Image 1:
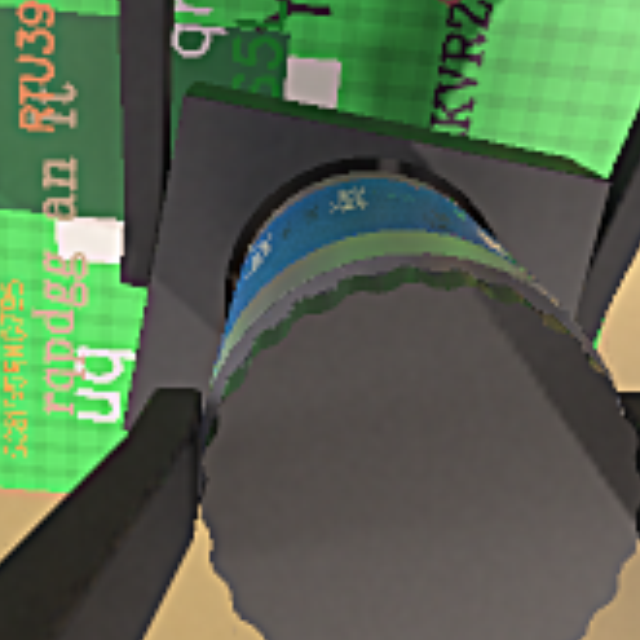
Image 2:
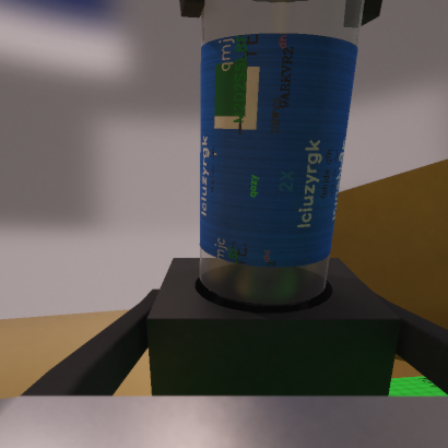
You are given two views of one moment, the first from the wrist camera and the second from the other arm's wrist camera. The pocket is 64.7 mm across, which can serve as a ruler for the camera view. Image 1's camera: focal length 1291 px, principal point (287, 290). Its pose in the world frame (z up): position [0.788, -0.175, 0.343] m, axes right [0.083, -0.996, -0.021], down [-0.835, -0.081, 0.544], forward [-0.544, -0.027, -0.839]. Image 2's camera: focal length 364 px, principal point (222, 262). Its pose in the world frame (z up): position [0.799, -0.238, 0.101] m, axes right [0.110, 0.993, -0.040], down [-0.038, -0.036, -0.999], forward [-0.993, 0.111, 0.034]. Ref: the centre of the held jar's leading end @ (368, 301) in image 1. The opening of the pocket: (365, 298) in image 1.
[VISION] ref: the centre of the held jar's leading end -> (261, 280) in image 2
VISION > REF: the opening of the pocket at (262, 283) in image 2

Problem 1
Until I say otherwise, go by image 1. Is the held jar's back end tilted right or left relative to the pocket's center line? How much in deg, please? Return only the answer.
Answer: Left, 1 deg
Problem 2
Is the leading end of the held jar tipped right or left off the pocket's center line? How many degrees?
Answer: Right, 1 deg
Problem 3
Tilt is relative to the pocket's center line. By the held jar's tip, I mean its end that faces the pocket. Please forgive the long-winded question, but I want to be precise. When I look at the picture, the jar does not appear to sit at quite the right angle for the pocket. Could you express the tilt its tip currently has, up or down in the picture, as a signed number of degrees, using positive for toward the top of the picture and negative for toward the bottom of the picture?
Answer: -2°
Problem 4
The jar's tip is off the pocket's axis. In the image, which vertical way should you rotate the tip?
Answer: Up
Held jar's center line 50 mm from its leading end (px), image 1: (381, 352)
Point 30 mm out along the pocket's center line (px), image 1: (375, 332)
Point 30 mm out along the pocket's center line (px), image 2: (264, 221)
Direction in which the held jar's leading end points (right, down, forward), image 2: [-0.03, 0.94, 0.34]
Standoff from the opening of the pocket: 1.6 mm
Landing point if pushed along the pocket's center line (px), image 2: (261, 283)
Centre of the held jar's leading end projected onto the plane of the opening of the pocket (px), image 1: (367, 299)
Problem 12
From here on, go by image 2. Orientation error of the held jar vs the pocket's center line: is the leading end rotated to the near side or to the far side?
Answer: Far side
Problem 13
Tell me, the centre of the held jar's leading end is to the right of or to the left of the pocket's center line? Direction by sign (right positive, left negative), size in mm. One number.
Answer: -0.5
